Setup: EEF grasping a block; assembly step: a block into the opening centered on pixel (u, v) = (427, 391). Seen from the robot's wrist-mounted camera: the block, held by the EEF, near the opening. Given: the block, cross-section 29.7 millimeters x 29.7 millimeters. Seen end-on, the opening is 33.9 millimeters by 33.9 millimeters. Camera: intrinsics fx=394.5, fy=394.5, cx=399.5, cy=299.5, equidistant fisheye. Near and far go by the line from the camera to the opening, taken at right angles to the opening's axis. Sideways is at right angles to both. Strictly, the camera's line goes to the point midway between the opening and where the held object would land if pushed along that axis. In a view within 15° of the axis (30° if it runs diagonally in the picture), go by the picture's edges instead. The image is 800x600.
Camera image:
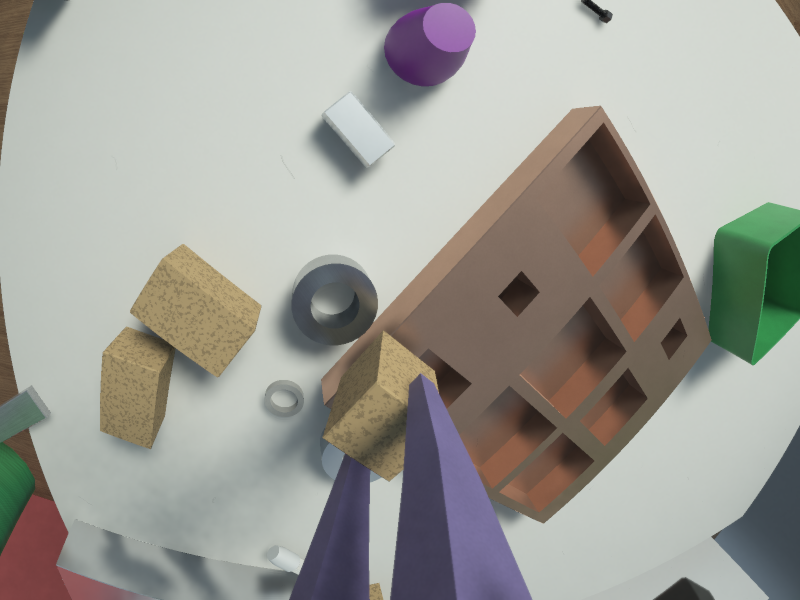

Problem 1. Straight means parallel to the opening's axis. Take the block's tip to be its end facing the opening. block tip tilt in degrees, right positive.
10
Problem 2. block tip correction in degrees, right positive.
-10
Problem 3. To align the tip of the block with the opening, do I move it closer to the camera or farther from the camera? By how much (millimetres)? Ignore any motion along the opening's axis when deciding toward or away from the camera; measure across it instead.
24.2 mm farther
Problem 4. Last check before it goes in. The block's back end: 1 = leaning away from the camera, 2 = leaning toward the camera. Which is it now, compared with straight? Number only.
2
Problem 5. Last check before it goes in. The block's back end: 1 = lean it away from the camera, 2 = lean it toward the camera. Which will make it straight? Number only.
1
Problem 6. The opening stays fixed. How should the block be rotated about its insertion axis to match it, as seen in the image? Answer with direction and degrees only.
clockwise 3 degrees
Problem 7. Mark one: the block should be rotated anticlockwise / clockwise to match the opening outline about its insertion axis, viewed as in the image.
clockwise
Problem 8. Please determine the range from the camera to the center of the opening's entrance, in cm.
19.7 cm
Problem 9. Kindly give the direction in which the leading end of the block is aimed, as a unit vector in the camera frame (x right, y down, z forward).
[0.00, -0.26, 0.97]
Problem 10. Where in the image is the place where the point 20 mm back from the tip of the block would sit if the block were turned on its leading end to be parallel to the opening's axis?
(397, 398)
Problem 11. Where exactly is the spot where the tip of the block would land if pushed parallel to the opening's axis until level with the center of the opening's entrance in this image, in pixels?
(384, 365)
